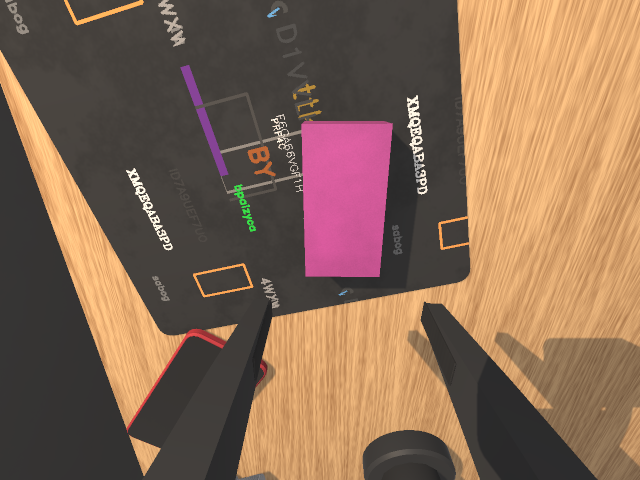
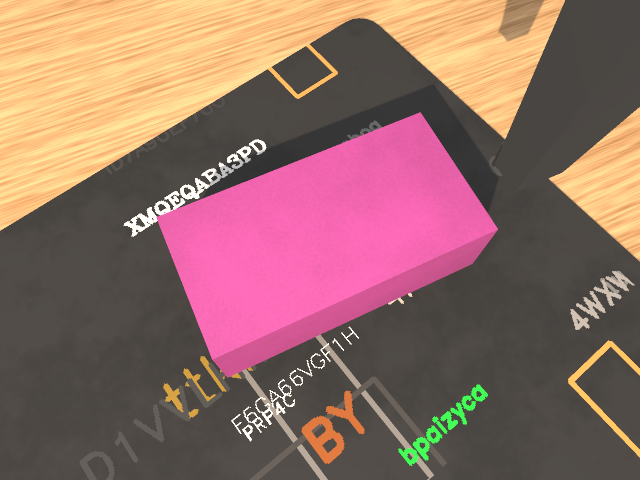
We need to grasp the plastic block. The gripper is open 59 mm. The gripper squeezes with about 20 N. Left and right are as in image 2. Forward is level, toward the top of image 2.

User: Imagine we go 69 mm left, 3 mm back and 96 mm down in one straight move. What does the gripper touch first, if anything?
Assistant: The plastic block
